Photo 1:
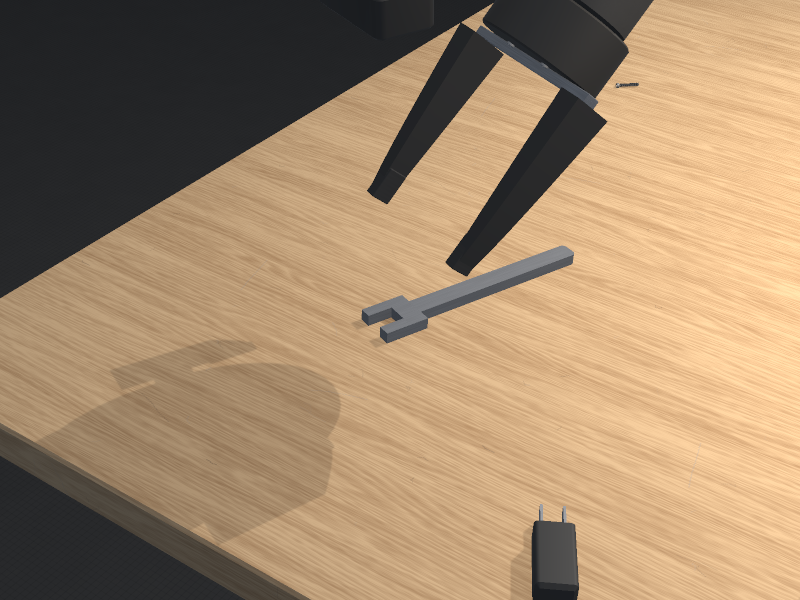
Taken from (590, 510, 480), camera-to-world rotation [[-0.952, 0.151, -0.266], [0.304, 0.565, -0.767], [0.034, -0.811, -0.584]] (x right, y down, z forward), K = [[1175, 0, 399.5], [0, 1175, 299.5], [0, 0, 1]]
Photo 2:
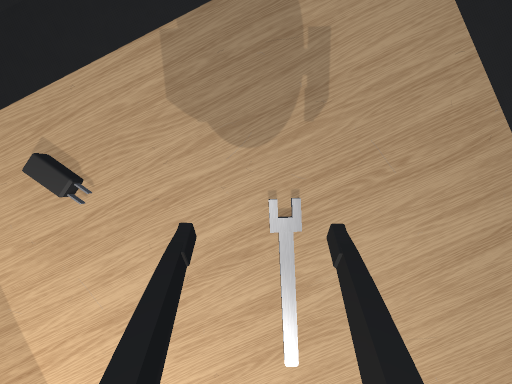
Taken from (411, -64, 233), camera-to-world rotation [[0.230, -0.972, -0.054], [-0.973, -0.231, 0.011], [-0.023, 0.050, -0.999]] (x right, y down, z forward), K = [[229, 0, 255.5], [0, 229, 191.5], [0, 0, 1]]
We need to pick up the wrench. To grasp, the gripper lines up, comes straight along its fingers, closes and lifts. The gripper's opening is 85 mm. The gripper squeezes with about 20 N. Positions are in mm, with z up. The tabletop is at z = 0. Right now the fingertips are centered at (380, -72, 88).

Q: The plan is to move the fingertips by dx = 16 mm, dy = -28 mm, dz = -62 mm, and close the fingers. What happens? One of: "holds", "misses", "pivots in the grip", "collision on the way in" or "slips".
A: misses

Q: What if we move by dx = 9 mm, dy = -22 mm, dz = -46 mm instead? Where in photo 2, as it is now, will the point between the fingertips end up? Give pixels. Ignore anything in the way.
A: (288, 214)

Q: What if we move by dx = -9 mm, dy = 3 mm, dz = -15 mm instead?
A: (254, 237)

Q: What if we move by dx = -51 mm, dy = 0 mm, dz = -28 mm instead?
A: (245, 285)

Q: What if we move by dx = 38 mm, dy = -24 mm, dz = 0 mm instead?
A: (312, 181)

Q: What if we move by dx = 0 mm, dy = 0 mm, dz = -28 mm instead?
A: (261, 222)

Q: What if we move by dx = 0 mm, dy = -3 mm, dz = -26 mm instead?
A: (265, 223)

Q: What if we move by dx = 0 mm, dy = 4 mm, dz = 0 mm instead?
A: (254, 228)

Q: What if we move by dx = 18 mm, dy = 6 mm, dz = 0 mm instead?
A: (258, 201)
